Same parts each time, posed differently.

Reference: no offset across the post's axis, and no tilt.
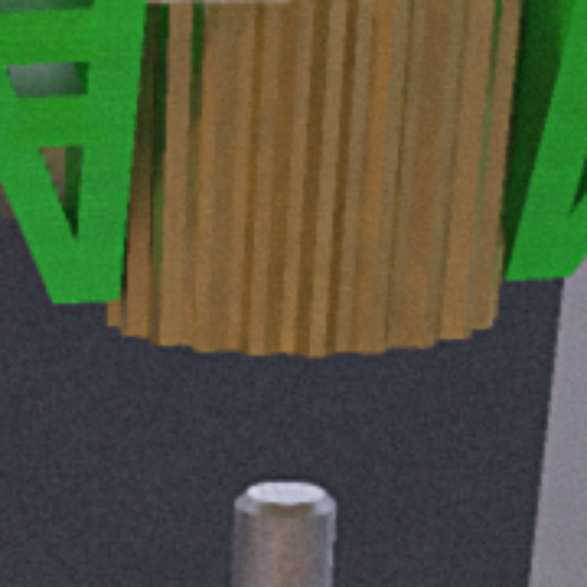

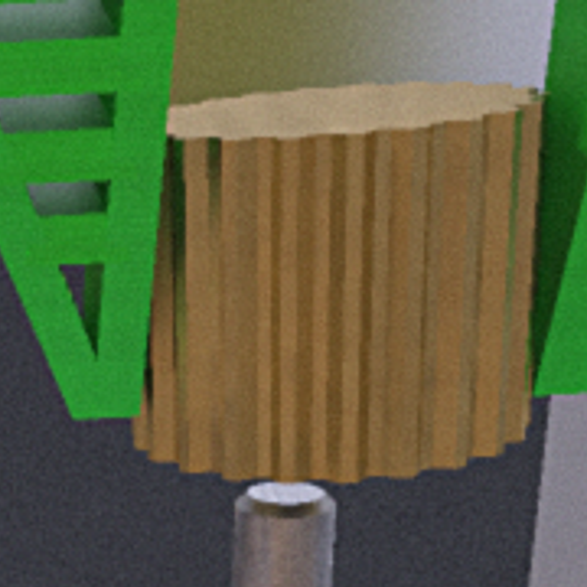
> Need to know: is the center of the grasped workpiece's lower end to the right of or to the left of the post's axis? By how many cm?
0.22 cm right

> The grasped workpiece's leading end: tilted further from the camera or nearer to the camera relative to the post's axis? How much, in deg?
1 degree further

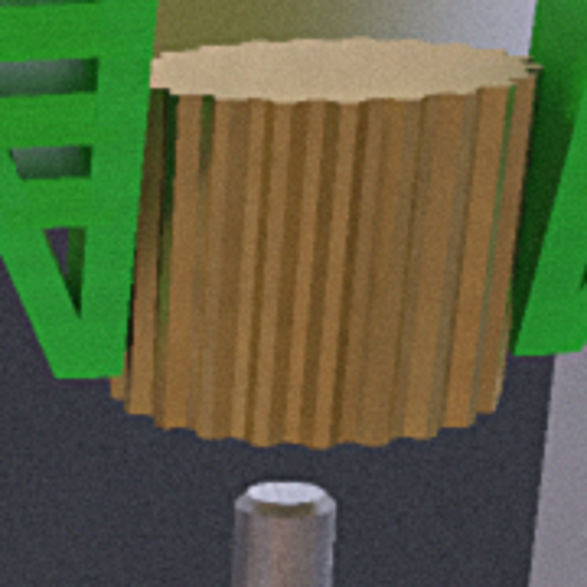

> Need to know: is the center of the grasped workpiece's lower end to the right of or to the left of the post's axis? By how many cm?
0.05 cm right

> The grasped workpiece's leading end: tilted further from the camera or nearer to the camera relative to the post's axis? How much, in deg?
4 degrees further

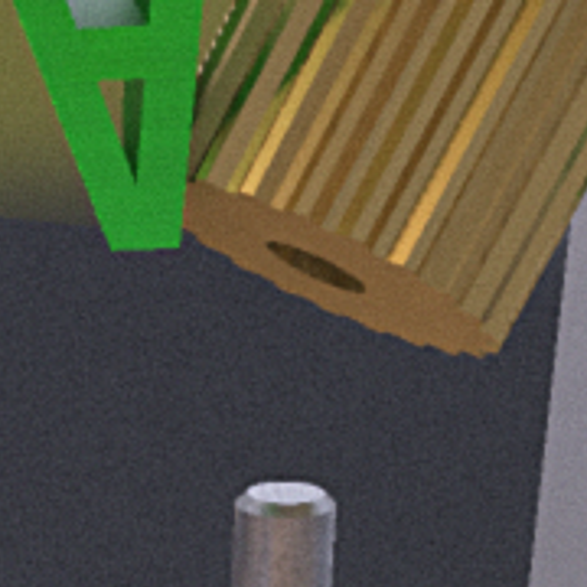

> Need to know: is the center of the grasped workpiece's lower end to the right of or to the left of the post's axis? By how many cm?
0.11 cm right

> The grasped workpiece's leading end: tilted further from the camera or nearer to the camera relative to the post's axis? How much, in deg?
21 degrees nearer
